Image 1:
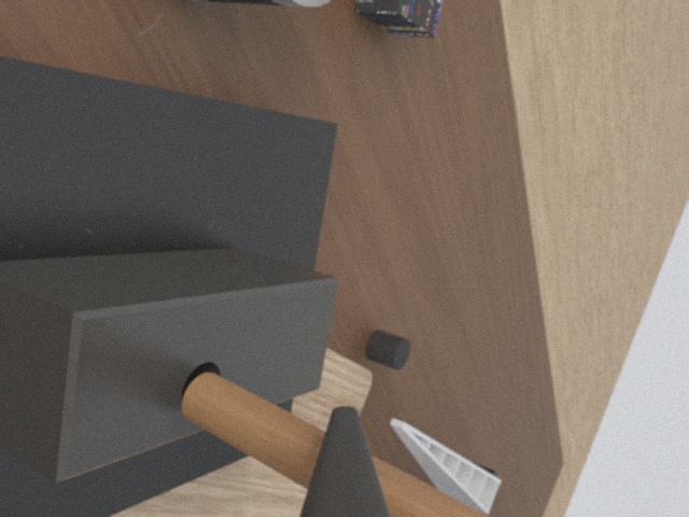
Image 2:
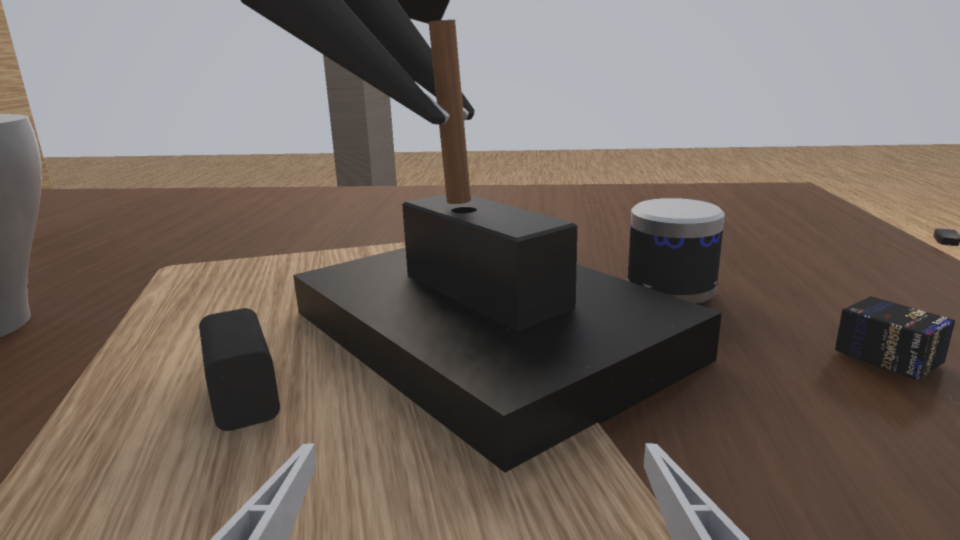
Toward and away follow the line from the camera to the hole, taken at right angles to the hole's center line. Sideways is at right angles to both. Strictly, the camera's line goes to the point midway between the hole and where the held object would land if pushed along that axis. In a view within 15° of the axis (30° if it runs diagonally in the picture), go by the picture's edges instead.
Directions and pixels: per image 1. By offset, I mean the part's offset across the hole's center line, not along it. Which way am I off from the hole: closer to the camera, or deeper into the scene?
Closer to the camera.
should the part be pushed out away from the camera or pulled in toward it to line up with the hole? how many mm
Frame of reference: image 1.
pushed out away from the camera, 3.2 mm
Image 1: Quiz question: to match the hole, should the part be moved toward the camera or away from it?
Away from it
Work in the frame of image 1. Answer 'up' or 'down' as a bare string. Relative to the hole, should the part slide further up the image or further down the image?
up
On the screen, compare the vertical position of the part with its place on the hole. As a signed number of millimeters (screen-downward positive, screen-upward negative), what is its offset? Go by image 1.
+1.8 mm
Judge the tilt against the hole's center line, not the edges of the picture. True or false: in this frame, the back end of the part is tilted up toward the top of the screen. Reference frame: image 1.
False
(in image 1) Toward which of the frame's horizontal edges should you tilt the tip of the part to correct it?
Toward the bottom edge
